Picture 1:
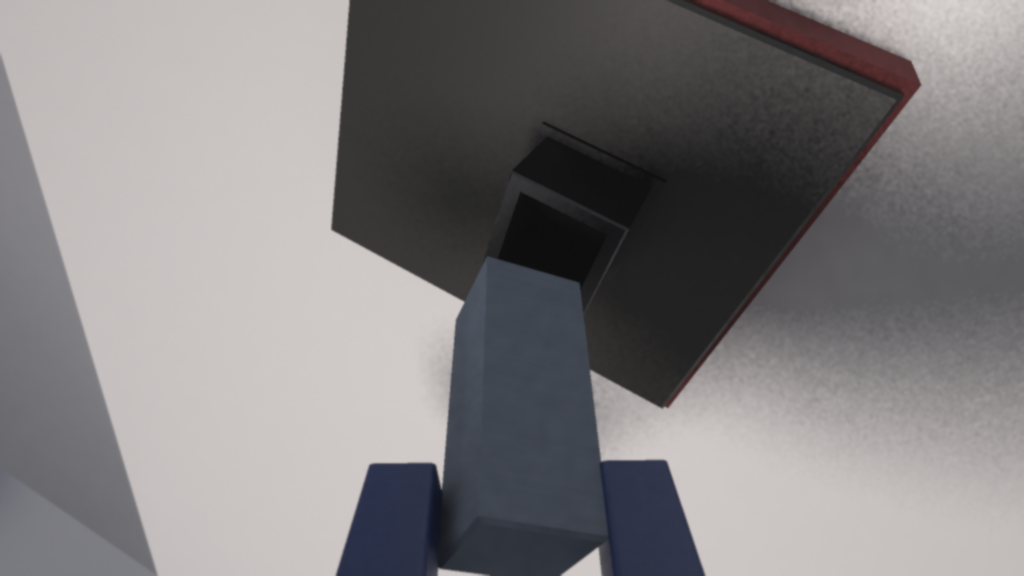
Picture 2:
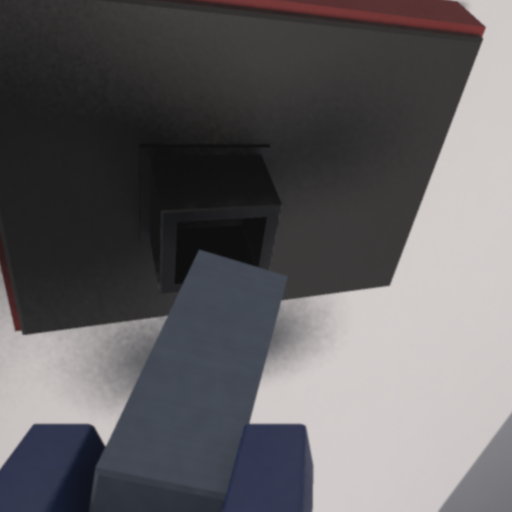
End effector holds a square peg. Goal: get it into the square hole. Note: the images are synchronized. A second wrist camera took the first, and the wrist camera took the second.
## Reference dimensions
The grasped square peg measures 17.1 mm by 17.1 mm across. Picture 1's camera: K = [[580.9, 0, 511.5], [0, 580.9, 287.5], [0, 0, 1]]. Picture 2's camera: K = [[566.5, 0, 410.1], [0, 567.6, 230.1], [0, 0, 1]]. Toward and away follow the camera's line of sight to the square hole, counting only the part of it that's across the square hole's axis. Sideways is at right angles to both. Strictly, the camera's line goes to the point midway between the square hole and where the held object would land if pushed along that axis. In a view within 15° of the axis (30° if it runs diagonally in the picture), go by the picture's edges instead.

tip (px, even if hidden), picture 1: [515, 299]
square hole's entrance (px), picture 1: [548, 249]
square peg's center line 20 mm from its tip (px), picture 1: [516, 392]
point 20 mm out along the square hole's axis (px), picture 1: [506, 306]
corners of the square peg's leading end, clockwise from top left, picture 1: [489, 257], [574, 281], [538, 336], [459, 316]
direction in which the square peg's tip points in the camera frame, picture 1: [-0.01, -0.72, 0.70]
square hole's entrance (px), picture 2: [220, 250]
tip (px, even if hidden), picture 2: [235, 291]
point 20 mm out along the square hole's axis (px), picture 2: [240, 320]
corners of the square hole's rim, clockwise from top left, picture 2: [177, 222], [267, 216], [257, 275], [174, 284]
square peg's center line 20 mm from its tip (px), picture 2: [206, 371]
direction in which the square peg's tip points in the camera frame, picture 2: [0.00, -0.60, 0.80]
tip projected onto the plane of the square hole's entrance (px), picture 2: [221, 242]
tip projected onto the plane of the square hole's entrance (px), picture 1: [544, 259]

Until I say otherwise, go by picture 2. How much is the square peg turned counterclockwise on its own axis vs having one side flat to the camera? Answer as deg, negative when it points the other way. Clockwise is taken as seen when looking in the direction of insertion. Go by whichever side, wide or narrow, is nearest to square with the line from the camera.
1.6

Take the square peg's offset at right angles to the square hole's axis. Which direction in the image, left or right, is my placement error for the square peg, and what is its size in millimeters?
Right, 1 mm

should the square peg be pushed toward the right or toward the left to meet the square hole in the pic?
toward the left

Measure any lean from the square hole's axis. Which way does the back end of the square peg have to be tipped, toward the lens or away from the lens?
Away from the lens

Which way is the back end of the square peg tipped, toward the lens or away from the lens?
Toward the lens

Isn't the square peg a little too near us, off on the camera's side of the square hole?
Yes

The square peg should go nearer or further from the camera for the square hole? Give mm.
Further, 2 mm.

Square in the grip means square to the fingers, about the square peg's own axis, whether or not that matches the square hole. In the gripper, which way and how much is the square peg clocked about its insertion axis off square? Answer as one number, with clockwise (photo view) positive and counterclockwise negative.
22.7°

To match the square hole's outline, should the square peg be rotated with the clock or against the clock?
against

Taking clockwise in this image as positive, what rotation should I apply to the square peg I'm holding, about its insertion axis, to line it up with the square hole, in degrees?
-6.9°

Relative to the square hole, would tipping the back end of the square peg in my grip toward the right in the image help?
Yes

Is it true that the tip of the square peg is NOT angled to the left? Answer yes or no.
yes
